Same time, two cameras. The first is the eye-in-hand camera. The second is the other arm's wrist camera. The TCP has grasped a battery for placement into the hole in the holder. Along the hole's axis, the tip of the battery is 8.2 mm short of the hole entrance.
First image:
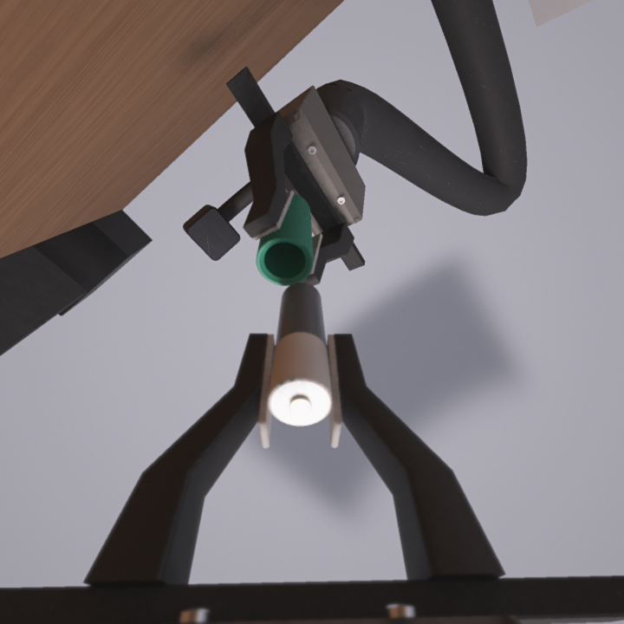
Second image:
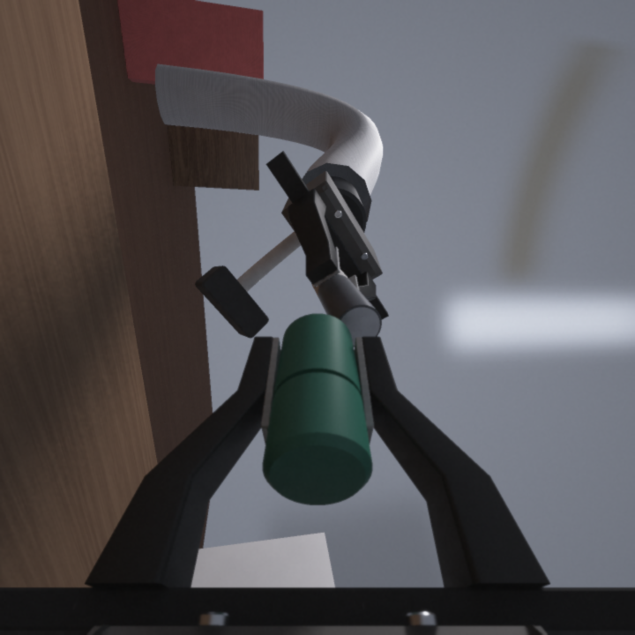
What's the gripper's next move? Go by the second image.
Tilt the battery's rear end 11° to the right and 5° toward the viewer, pivoting on its leading end. Move the battery 16.4 mm to the left. Then guide it straight in.
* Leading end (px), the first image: (301, 300)
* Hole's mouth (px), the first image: (284, 263)
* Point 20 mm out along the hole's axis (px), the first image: (282, 289)
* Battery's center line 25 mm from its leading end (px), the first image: (301, 329)
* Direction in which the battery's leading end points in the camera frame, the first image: [-0.03, -0.48, 0.88]
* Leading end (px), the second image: (359, 326)
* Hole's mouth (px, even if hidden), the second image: (317, 343)
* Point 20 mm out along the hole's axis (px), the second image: (317, 316)
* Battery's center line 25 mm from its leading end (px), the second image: (343, 303)
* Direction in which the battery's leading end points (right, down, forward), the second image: [0.17, 0.40, -0.90]
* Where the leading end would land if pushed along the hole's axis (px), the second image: (362, 338)
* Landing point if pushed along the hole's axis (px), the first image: (301, 289)
